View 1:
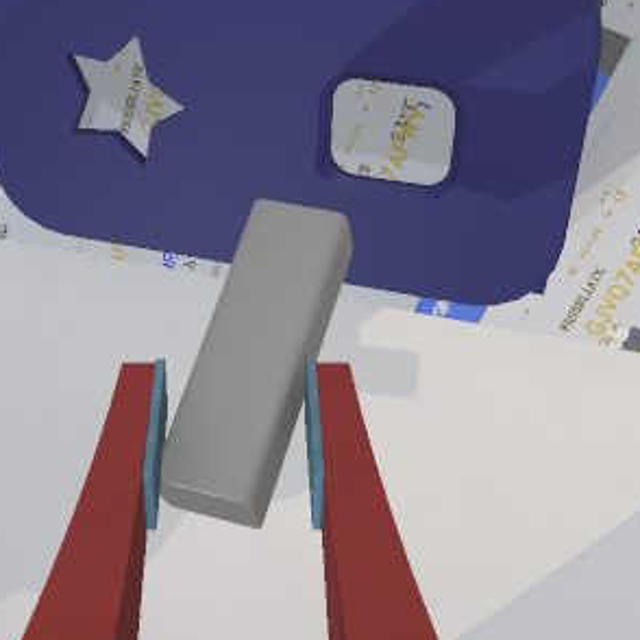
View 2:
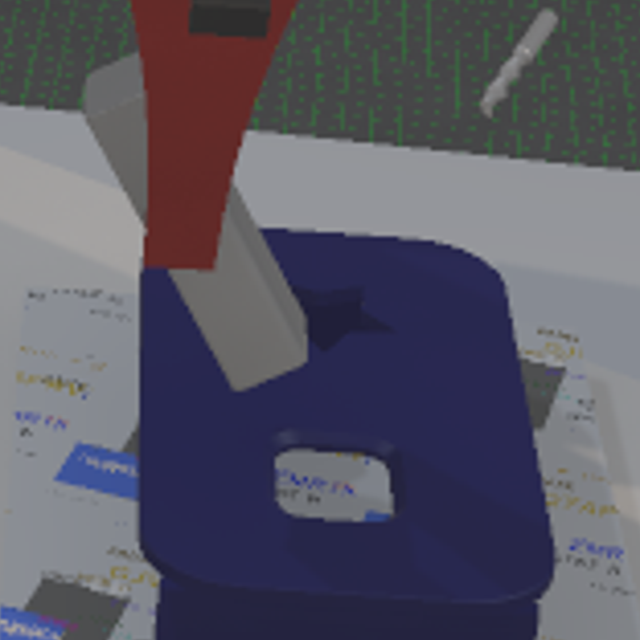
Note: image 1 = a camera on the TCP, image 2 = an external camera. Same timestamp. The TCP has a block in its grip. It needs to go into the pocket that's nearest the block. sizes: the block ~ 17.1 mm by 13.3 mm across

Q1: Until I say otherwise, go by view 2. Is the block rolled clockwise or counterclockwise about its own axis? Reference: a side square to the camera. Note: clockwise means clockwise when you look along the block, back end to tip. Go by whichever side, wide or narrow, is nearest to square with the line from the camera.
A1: Clockwise
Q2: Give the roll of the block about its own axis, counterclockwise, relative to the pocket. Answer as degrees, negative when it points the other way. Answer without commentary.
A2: 0
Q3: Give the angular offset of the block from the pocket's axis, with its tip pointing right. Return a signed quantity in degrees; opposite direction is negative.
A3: 31
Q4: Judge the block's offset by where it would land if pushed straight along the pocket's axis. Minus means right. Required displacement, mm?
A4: -13 mm
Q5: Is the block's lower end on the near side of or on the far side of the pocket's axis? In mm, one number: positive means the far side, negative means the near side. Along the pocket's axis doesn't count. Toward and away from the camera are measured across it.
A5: 9
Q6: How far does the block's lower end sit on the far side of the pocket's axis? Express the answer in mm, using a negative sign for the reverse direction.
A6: 9
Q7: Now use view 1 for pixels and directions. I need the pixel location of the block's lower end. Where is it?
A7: [304, 226]
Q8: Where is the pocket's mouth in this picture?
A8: [388, 137]
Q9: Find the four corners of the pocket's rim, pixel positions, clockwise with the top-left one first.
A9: [330, 78], [456, 94], [445, 194], [325, 177]
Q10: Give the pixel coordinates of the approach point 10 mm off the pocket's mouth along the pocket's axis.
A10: [374, 159]
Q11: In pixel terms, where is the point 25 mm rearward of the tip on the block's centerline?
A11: [261, 349]
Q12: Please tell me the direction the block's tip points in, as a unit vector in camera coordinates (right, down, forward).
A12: [0.31, -0.89, 0.35]
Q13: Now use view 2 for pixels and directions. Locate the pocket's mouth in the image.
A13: [335, 474]
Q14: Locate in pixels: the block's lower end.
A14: [269, 353]
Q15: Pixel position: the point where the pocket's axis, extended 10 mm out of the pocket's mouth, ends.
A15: [341, 422]
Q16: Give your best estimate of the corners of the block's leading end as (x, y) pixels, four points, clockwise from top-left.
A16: [231, 343], [305, 312], [309, 363], [232, 394]
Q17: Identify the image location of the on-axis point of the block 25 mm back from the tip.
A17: [202, 228]
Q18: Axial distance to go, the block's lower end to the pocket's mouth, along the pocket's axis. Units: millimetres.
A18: 16 mm
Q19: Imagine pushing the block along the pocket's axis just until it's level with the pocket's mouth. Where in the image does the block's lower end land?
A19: [260, 435]
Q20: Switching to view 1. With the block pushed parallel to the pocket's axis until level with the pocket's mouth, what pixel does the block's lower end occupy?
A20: [329, 189]
